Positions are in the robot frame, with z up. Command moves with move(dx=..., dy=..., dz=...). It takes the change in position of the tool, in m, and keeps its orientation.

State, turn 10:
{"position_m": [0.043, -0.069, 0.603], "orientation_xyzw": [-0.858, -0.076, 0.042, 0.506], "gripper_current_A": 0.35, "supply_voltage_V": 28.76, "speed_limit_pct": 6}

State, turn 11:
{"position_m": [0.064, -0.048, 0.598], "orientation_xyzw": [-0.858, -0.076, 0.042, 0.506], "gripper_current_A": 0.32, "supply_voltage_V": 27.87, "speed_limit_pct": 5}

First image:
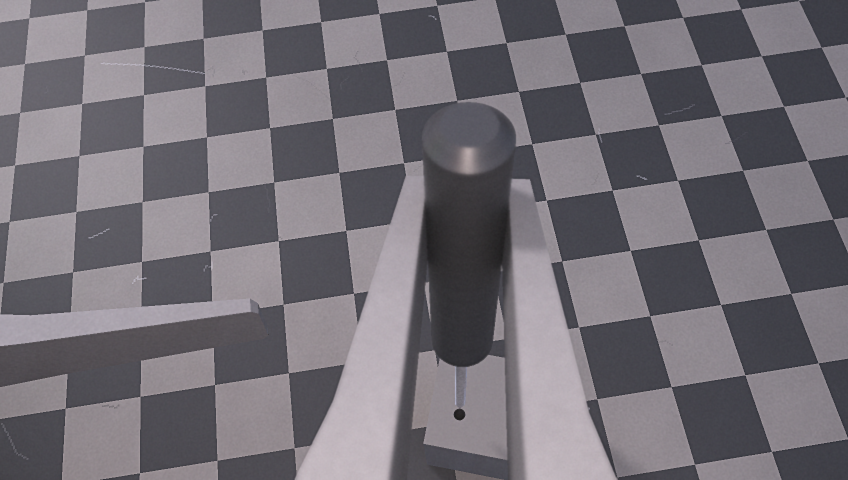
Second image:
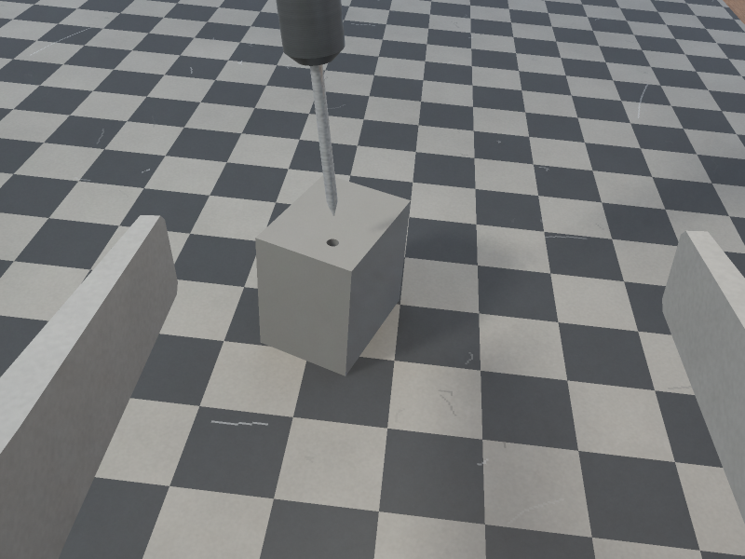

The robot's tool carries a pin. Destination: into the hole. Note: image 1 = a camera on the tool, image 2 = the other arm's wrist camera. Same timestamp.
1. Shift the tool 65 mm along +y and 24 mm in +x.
move(dx=0.024, dy=0.065, dz=0.000)
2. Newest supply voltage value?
27.87 V
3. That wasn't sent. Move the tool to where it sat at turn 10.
move(dx=-0.021, dy=-0.021, dz=0.005)
